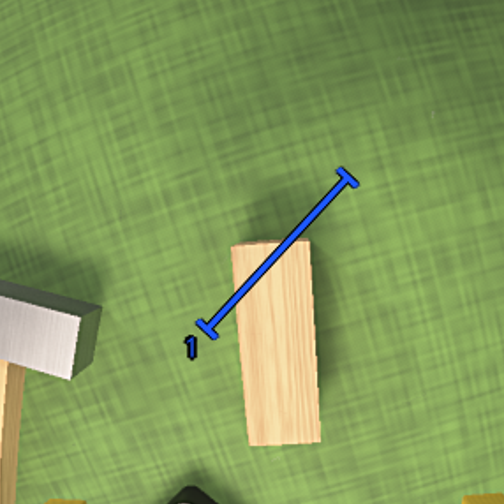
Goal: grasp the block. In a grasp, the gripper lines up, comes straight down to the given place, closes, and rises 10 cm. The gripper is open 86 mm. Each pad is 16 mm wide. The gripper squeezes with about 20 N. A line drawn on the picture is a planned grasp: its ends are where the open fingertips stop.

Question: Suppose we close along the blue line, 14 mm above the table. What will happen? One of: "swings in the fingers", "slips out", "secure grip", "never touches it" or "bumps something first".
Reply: slips out
